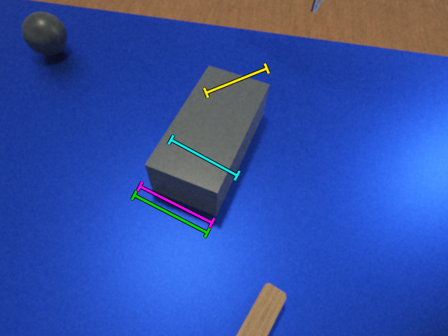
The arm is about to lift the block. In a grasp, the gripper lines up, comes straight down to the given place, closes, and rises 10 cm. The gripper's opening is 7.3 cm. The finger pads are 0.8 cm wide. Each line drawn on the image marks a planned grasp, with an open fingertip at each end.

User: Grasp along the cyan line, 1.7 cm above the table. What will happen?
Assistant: It's held firmly, and lifts cleanly.
